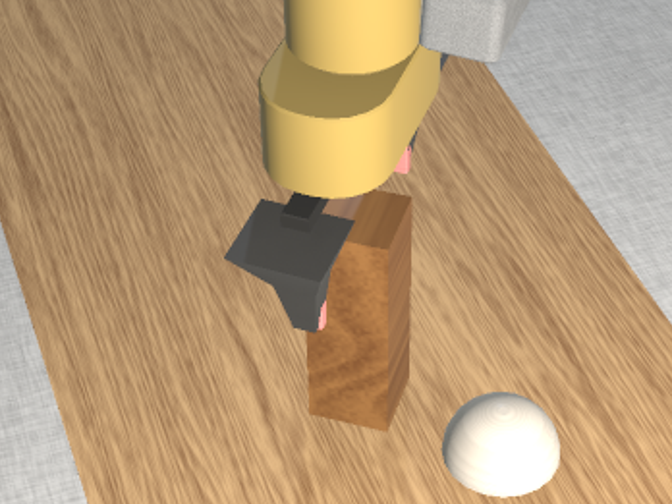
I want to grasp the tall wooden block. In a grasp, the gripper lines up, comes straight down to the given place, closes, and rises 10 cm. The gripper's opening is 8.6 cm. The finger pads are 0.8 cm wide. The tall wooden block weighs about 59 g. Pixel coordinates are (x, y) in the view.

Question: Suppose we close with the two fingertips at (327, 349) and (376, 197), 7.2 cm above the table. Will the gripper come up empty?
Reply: No.
